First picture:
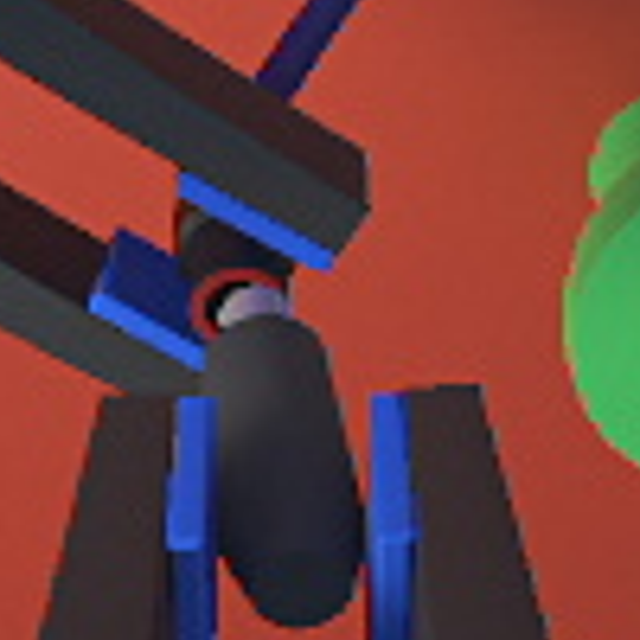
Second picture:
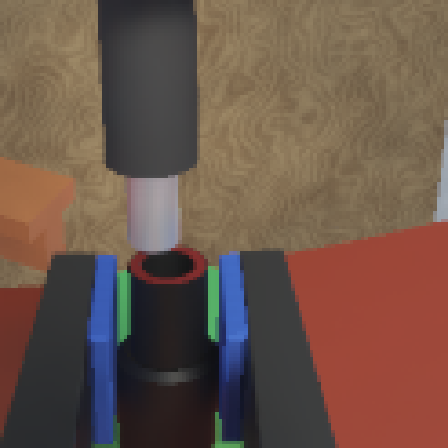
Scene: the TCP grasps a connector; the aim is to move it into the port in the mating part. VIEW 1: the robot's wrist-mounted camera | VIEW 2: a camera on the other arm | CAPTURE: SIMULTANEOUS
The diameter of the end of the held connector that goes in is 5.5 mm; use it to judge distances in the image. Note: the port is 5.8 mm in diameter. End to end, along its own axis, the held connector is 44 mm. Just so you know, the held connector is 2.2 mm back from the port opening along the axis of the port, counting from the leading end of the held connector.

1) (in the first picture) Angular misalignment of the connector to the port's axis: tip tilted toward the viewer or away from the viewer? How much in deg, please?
0°
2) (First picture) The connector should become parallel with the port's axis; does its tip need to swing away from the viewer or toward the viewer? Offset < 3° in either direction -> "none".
none
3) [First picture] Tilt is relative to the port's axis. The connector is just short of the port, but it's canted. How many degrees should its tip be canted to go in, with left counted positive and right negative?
-2°
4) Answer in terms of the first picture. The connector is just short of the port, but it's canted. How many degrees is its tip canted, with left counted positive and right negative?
+2°
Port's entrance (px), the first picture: (238, 309)
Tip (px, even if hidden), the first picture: (254, 310)
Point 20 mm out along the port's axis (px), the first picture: (242, 417)
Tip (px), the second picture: (154, 245)
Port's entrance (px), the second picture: (168, 264)
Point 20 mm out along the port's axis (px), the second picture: (167, 106)
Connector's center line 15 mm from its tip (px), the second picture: (150, 125)
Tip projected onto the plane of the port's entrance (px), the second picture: (154, 262)
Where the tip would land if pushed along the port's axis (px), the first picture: (253, 299)
